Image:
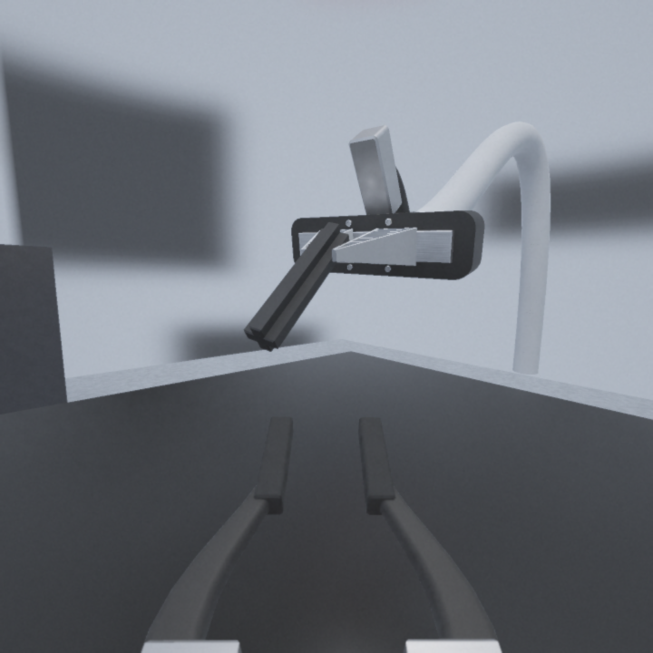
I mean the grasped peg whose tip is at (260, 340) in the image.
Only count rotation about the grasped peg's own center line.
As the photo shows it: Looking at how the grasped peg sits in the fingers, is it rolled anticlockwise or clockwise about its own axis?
Clockwise
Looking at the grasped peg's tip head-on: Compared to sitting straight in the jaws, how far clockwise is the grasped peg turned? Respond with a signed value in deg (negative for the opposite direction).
13
